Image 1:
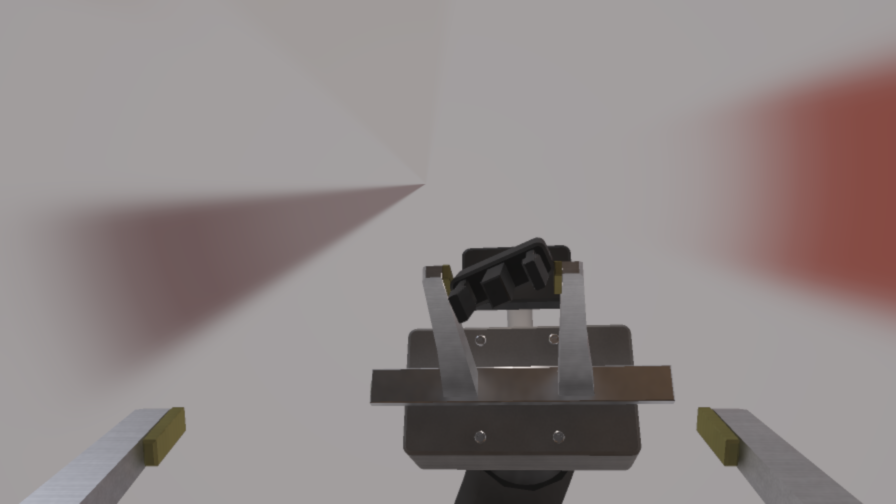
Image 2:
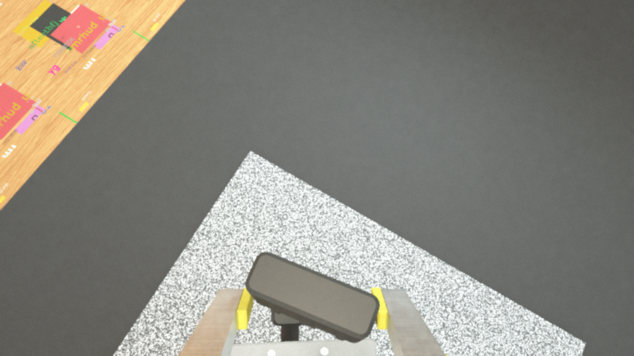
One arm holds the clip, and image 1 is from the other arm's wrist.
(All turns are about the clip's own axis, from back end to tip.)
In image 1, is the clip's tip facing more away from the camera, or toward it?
Toward
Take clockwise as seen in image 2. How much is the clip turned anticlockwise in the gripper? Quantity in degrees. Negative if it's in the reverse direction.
-22.1
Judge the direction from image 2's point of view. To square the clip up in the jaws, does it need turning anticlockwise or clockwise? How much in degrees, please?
22.1 deg anticlockwise
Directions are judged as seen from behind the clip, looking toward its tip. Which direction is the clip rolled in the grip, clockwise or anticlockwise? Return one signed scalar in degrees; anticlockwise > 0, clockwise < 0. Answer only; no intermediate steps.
-22.1
